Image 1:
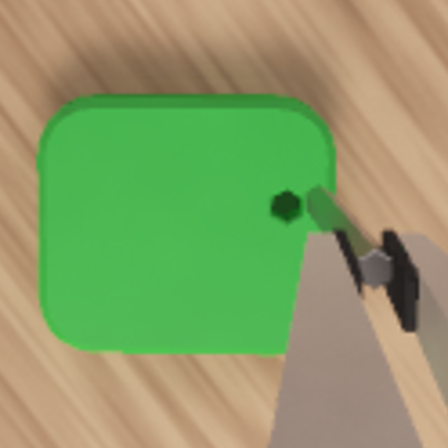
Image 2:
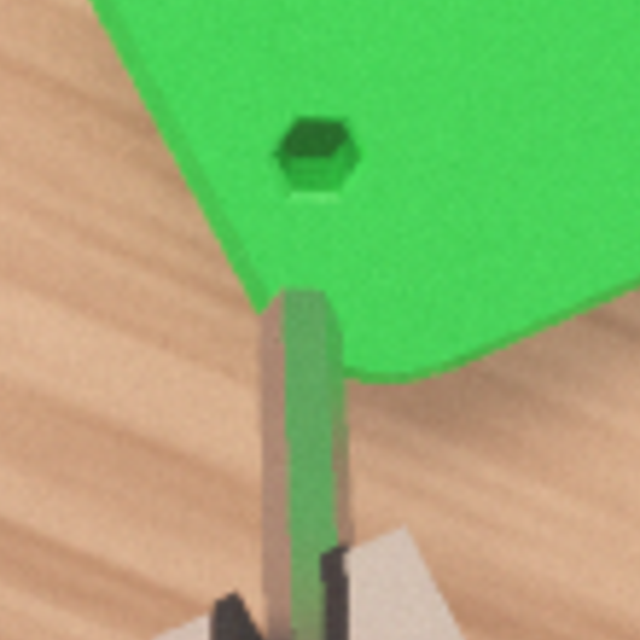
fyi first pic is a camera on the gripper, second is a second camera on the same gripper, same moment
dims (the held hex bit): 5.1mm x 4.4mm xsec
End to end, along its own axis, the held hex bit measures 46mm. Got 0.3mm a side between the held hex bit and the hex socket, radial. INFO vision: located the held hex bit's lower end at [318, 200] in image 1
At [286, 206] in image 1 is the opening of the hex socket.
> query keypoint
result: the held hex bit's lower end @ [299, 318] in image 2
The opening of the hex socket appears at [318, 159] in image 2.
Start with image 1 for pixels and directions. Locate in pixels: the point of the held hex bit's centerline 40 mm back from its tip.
[366, 258]
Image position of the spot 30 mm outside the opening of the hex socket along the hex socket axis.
[304, 245]
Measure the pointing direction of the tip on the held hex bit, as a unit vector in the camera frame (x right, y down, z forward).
[0.01, -0.15, 0.99]
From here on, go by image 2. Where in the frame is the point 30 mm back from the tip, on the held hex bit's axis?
[309, 565]
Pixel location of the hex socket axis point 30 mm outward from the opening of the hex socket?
[348, 367]
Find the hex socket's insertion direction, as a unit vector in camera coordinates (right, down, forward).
[-0.05, -0.41, 0.91]
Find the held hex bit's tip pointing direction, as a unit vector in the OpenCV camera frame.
[-0.01, -0.42, 0.91]
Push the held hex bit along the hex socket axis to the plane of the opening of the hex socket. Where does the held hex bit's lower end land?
[288, 230]
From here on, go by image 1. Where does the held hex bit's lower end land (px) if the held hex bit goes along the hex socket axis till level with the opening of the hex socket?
[309, 185]
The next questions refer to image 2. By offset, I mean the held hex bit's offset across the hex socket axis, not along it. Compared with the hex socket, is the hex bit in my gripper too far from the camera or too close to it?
It's too far from the camera.
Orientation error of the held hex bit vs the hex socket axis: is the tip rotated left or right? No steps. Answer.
Right
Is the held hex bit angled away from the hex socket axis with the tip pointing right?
Yes
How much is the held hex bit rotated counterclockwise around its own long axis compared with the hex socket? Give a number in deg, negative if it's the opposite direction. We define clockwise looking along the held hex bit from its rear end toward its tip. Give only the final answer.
0
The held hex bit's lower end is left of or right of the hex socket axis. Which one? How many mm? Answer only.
Left, 2.5 mm
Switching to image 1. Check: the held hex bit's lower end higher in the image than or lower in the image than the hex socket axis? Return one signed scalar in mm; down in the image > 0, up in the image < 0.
-3.7
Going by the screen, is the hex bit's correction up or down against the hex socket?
The correction is down on the screen.
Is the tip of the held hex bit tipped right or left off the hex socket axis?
Left
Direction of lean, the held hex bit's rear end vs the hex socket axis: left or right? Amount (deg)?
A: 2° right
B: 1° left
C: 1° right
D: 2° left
A
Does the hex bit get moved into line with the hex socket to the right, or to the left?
left
